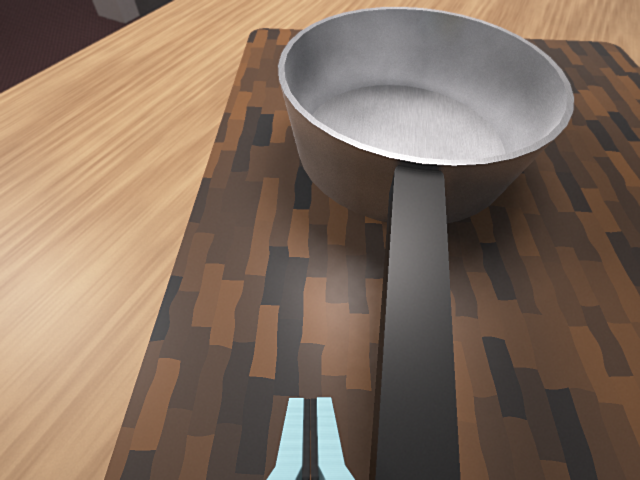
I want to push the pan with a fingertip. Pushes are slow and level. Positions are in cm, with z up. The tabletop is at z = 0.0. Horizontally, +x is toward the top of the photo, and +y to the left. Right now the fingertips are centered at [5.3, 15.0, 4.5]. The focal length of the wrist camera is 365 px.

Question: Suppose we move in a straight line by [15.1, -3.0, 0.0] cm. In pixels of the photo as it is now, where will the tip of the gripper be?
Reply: [369, 115]

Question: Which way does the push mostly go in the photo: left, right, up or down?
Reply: up

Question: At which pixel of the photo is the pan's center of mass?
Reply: [407, 128]

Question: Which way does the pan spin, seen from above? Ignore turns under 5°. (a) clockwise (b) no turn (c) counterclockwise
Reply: a
